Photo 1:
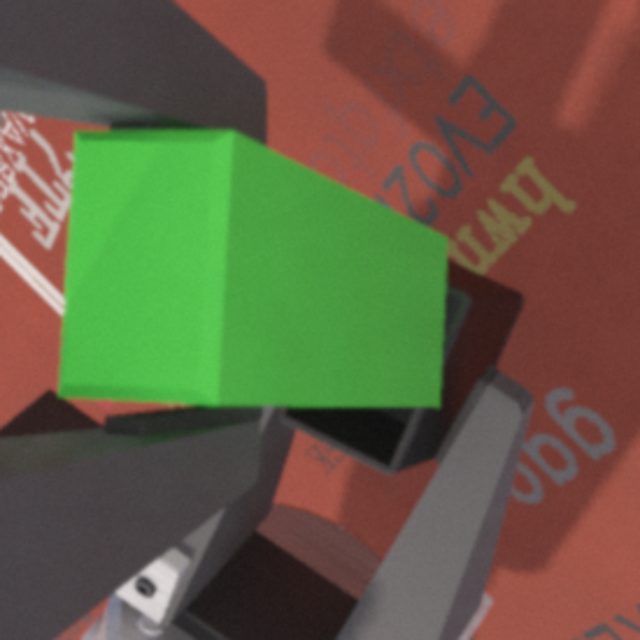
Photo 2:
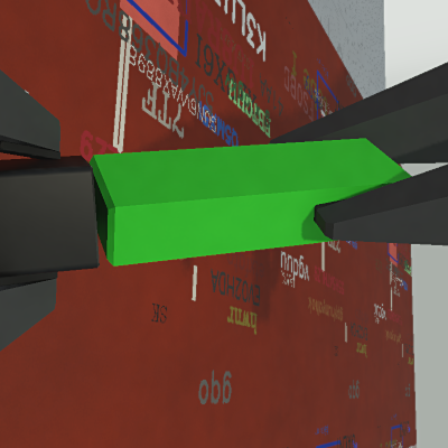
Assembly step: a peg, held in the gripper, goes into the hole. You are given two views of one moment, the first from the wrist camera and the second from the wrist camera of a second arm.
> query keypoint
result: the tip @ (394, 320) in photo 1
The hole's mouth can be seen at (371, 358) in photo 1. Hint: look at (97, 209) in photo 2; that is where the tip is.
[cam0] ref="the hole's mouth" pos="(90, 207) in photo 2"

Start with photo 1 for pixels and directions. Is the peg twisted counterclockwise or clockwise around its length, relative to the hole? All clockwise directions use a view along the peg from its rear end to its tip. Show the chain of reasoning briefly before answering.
Across its tip, its midline runs from (390, 396) to (398, 246)
Matched to the hole, that would run from (363, 389) to (426, 252)
So it's rolled about 23° counterclockwise
Final answer: counterclockwise
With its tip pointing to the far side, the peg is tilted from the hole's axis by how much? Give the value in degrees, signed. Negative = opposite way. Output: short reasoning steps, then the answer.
If it were straight, the peg would be seen about 19° from end-on
It's seen about 17° from end-on
Its rear end leans 19 - 17 = 2° to the near side, so its tip points to the far side
Final answer: +2
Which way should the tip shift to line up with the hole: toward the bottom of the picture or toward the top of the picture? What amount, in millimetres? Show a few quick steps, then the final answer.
Tip at (394, 320), hole at (371, 358)
Gap along the axis ≈ 2.0 mm
Pushed straight in, it lands at (399, 320)
Its miss has a component of 35.1 px toward the top of the picture
Scale that way ≈ 7.16 px/mm
Offset = 35.1 / 7.16 = 4.9 mm
Final answer: 4.9 mm down
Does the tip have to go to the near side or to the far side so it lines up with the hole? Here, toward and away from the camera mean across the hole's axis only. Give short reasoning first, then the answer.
Photo 1: tip at (394, 320), hole at (371, 358)
Photo 2: tip at (97, 209), hole at (90, 207)
Let g be the gap along the axis, d the offset away from photo 1's camera, and s the offset downward in photo 1
s ≈ -4.9 mm
In photo 1 it looks -3.7 mm out along the axis: 0.35 g + 0.94 d + 0.04 s = -3.7
In photo 2 it looks 1.5 mm out along the axis: 1.0 g + 0.04 d + 0.05 s = 1.5
Solving: g = 1.9 mm, d = -4.4 mm
Final answer: far side
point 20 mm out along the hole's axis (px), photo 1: (316, 365)
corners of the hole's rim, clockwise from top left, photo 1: (354, 249), (462, 299), (389, 467), (284, 415)
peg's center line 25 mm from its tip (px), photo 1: (333, 307)
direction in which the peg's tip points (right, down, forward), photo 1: [0.19, 0.06, 0.98]
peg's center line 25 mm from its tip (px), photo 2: (205, 199)
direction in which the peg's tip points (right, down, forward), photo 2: [-0.95, 0.09, -0.30]
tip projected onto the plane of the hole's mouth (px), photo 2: (88, 209)
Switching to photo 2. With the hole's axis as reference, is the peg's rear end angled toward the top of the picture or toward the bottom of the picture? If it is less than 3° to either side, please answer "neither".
neither
